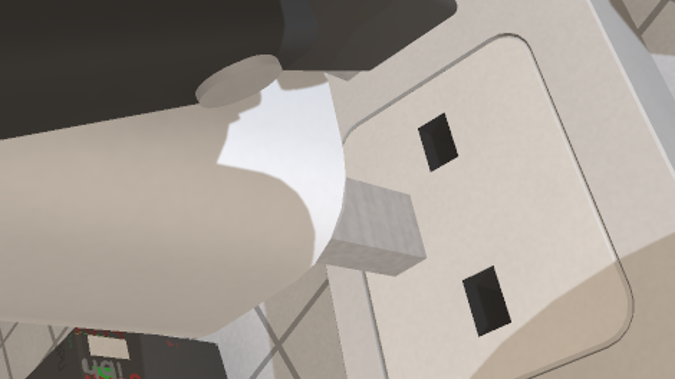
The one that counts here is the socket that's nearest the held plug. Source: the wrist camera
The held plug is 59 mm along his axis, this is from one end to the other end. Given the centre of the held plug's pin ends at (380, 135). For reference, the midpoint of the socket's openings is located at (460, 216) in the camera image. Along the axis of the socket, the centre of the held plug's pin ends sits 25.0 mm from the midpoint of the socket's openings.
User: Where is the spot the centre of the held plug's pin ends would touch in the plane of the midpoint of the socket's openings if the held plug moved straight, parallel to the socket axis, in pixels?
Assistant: (507, 194)

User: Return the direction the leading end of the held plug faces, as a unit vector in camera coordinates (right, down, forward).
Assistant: [0.72, 0.29, 0.64]

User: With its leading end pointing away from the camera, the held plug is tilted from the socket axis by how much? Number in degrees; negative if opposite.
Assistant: -4

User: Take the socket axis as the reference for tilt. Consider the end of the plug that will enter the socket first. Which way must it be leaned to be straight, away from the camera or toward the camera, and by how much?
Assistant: Away from the camera, 4°

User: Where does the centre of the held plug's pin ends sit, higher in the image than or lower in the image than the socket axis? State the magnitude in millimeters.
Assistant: higher, 4.8 mm

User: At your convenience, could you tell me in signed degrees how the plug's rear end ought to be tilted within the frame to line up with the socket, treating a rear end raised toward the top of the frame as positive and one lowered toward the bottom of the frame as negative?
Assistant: +4°

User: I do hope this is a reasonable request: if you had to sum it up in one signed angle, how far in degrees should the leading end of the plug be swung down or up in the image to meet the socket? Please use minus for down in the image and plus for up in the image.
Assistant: -4°

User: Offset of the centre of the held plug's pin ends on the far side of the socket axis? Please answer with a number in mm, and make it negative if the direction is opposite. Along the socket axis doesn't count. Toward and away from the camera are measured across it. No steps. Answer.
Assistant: -5.2

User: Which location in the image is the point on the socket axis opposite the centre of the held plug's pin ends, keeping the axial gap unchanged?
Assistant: (328, 164)
